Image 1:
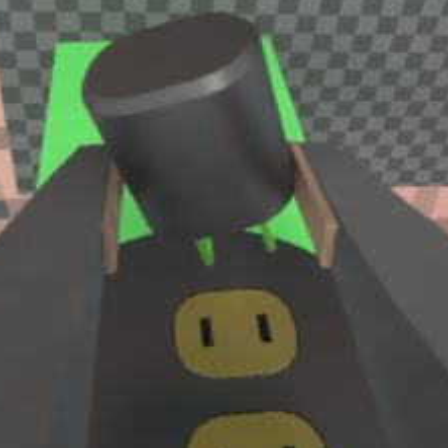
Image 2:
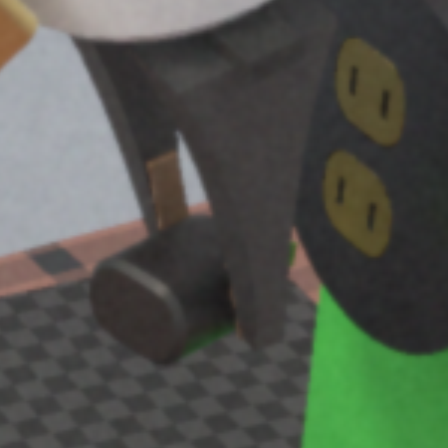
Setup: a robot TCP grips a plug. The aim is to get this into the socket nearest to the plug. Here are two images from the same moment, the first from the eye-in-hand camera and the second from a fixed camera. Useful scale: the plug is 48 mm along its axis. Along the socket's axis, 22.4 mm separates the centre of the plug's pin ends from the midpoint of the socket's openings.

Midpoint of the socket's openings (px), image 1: [235, 329]
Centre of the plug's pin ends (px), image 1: [239, 246]
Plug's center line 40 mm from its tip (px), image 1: [181, 94]
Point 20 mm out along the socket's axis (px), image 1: [242, 272]
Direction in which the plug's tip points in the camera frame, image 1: [0.28, 0.70, 0.65]
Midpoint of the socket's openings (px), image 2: [355, 203]
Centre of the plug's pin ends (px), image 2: [272, 240]
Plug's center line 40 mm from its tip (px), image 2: [156, 300]
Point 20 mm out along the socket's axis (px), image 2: [283, 220]
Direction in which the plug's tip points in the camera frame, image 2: [0.72, -0.28, 0.64]
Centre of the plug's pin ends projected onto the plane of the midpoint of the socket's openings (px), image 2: [353, 221]
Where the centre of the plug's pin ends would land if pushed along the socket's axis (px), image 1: [232, 311]
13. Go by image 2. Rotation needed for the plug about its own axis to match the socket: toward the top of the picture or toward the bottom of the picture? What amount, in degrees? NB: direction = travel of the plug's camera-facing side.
Up, 2.7°
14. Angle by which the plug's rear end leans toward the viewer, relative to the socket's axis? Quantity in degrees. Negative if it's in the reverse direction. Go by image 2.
14.6
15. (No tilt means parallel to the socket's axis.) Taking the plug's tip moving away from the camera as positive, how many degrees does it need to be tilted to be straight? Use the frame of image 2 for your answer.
-14.6°
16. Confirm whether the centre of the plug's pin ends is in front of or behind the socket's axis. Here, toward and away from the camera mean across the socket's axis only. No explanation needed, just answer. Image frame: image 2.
Behind
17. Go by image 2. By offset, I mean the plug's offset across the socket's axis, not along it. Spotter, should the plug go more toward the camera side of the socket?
Yes
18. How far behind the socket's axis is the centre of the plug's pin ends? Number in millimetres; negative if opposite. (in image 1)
4.6
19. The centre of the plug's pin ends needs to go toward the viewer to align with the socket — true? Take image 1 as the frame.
Yes
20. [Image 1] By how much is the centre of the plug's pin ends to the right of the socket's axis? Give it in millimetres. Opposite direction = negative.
-1.1
